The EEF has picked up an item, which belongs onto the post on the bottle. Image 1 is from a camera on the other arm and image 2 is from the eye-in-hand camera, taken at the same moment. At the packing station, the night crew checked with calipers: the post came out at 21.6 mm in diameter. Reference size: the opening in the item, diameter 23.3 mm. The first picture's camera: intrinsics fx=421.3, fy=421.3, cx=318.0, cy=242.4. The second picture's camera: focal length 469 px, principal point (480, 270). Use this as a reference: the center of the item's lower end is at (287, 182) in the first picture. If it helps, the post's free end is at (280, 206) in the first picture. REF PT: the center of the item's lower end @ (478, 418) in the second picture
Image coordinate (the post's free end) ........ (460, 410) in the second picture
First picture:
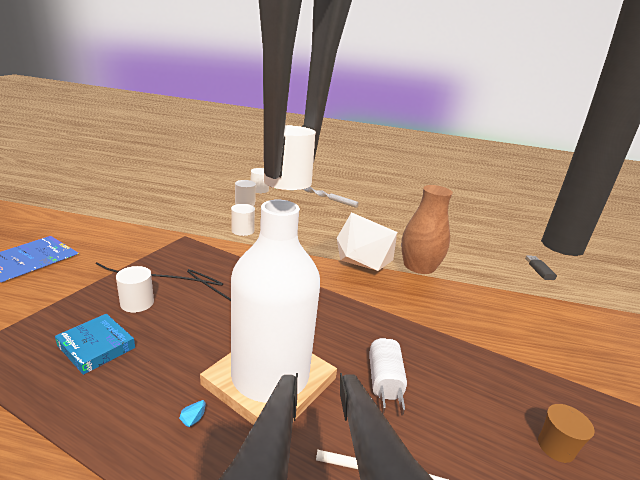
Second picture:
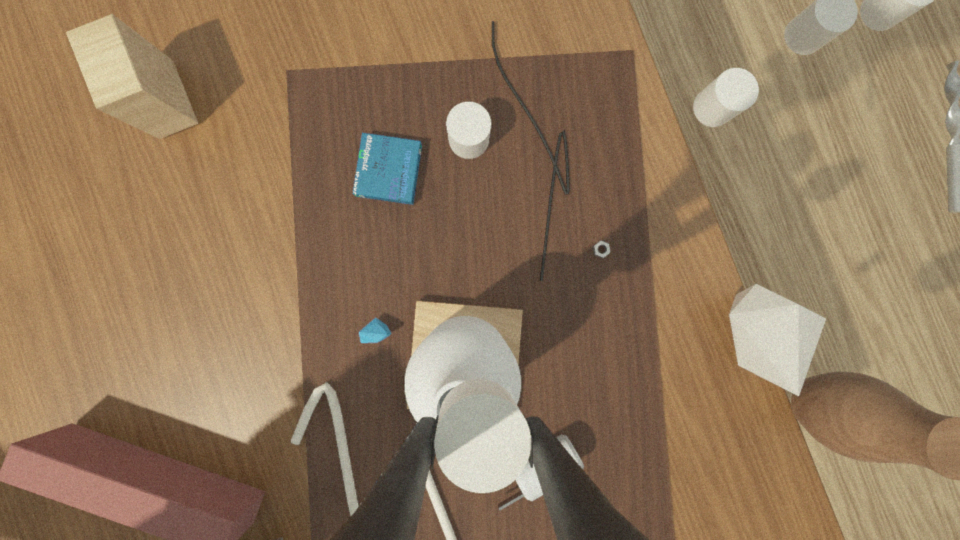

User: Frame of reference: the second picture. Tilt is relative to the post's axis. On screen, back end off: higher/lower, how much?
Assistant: Higher, 2°
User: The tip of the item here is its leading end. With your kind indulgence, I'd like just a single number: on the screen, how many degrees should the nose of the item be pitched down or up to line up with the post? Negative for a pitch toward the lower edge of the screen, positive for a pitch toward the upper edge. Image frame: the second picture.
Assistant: +2°
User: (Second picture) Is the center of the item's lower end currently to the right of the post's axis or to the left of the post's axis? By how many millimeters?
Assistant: 6.5 mm right
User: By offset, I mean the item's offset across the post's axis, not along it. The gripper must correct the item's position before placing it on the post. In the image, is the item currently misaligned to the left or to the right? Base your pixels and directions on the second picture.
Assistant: To the right
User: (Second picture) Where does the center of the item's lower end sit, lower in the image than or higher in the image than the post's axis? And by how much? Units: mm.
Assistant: 0.4 mm higher
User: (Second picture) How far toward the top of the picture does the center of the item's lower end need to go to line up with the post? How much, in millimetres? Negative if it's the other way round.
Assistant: -0.4
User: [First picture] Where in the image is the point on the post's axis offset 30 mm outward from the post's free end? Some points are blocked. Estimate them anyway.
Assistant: (283, 154)
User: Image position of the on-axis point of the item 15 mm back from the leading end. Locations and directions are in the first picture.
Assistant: (289, 156)
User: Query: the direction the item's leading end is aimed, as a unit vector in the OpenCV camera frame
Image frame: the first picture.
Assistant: [-0.08, 0.90, 0.43]
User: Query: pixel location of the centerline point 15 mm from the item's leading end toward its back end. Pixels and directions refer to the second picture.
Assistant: (480, 430)
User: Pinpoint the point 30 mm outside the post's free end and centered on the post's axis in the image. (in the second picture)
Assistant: (458, 435)
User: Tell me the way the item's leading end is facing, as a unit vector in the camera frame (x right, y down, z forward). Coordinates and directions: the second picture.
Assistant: [-0.04, 0.08, 1.00]
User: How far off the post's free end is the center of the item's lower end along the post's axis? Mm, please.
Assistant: 12.7 mm
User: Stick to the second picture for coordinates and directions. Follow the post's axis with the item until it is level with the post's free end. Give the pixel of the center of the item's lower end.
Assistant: (478, 409)
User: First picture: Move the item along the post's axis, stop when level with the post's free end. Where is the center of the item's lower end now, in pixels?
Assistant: (286, 203)
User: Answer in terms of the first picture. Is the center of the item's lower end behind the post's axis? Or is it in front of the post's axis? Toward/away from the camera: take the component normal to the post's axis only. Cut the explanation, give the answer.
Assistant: Behind
